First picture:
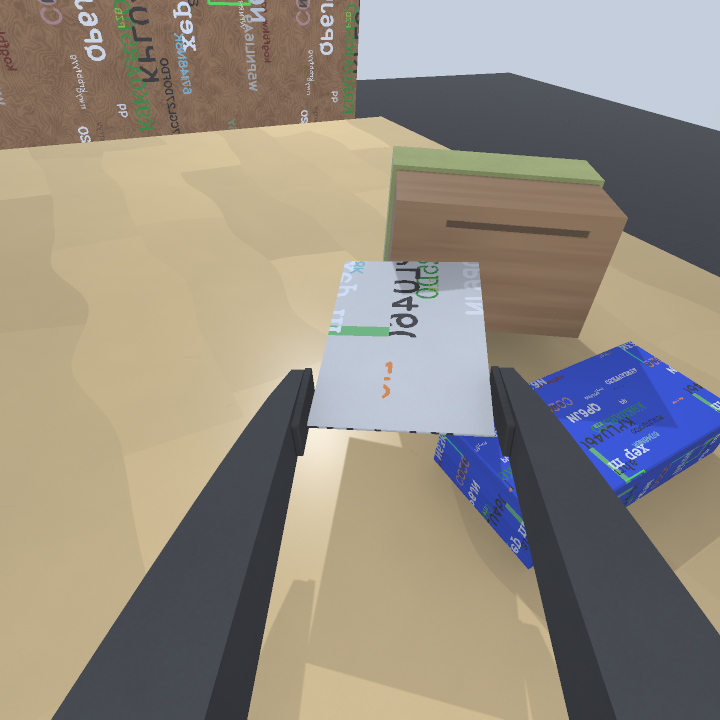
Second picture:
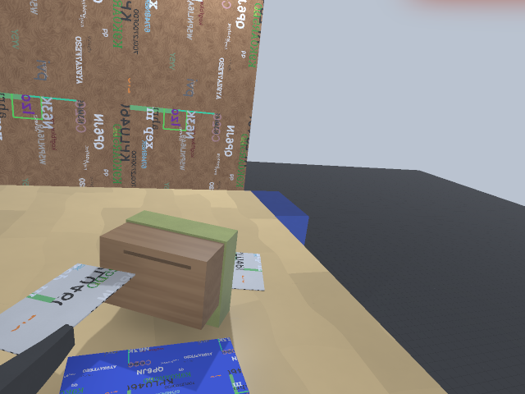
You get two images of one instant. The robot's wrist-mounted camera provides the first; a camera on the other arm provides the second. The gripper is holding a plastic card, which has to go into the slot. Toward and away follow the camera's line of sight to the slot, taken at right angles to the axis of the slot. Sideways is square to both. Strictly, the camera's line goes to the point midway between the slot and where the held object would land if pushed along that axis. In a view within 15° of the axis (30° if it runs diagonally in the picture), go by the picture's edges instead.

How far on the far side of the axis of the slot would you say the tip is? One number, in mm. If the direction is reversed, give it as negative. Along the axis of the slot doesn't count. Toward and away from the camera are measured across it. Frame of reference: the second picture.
40.0

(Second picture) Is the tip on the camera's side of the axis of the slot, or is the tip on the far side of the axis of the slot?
Far side

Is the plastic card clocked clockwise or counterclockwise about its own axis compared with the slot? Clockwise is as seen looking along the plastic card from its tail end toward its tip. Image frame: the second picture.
Counterclockwise

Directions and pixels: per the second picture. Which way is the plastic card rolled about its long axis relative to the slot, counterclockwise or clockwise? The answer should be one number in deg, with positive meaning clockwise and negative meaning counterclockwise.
-6

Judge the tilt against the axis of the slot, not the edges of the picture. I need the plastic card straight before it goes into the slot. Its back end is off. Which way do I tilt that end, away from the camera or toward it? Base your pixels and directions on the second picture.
Toward the camera.

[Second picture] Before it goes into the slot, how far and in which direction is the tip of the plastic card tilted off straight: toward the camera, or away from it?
6° toward the camera

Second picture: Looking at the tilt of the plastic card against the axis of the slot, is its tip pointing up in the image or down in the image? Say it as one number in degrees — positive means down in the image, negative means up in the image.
-3

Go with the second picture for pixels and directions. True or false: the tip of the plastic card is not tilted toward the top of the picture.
False
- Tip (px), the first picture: (410, 262)
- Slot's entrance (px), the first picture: (517, 229)
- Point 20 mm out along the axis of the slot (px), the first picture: (528, 253)
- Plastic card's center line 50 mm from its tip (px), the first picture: (404, 346)
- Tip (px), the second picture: (106, 268)
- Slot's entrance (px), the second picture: (156, 259)
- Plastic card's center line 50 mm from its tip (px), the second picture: (51, 308)
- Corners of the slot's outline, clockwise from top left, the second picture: (123, 250), (190, 266), (190, 269), (123, 253)
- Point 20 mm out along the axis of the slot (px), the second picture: (140, 271)
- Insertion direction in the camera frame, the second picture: [0.26, -0.25, 0.93]
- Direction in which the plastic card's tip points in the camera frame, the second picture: [0.31, -0.34, 0.89]
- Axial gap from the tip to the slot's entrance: 3.6 mm
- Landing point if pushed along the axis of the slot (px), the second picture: (109, 266)
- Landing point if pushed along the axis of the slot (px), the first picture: (410, 258)

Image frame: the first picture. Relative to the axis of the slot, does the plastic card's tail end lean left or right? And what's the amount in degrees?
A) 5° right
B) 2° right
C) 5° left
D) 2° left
C

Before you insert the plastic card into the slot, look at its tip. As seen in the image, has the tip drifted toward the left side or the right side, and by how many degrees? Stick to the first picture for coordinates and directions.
The right side, 5 degrees
